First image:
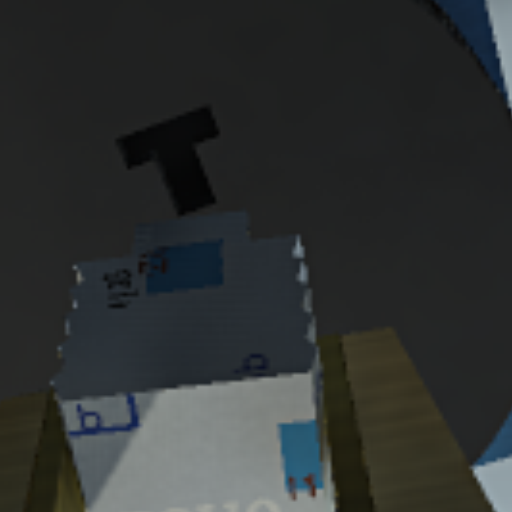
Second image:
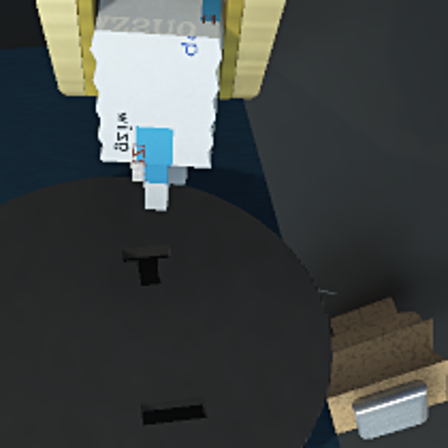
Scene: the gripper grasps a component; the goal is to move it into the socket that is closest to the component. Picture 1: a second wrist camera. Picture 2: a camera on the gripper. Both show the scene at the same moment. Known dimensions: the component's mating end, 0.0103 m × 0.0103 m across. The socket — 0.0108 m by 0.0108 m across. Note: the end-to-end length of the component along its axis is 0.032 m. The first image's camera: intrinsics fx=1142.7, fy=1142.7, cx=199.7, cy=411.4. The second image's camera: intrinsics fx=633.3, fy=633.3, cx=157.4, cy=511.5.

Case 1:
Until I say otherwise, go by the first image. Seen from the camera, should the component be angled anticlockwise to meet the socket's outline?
Yes
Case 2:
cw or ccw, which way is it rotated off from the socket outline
cw
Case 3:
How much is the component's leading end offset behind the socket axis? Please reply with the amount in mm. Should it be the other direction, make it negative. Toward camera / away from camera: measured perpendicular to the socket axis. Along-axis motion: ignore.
1.1
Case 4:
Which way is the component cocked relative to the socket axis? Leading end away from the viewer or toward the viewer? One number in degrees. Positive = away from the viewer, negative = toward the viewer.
0
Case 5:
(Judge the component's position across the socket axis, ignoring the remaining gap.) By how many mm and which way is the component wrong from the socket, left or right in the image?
2.1 mm right
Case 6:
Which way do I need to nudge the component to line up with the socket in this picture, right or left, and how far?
Left, 2.1 mm
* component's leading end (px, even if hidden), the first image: [199, 264]
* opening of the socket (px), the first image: [179, 167]
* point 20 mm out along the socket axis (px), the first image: [176, 248]
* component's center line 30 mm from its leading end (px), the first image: [198, 452]
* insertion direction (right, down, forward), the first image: [0.00, -0.56, 0.83]
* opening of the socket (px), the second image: [148, 265]
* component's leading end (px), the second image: [157, 190]
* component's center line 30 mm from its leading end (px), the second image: [160, 16]
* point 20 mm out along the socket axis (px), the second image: [148, 189]
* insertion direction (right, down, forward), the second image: [-0.01, 0.37, 0.93]
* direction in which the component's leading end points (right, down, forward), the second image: [-0.01, 0.37, 0.93]
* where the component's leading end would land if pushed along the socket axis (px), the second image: [156, 271]
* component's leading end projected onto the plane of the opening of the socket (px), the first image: [199, 176]
